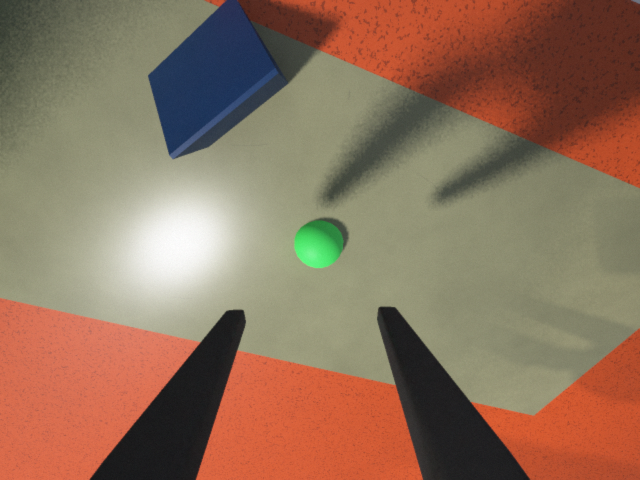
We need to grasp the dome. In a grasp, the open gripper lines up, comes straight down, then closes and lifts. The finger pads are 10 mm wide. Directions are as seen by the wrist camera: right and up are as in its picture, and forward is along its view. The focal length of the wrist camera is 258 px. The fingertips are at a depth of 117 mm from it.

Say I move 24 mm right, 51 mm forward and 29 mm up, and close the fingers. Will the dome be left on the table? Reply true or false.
true
